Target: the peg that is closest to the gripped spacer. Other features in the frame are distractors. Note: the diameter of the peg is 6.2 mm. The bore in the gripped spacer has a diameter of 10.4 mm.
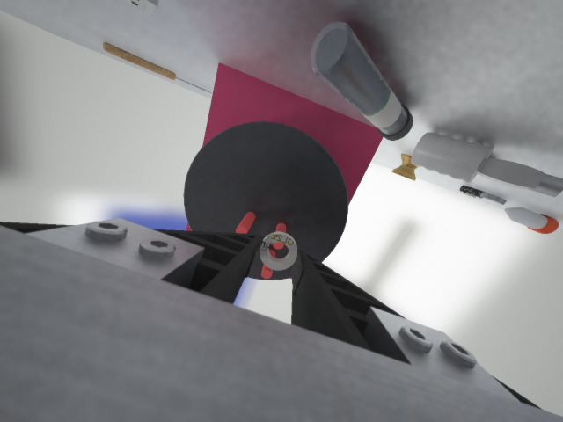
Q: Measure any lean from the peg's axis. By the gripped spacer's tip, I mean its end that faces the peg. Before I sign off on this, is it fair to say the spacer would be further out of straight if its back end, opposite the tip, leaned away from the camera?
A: No
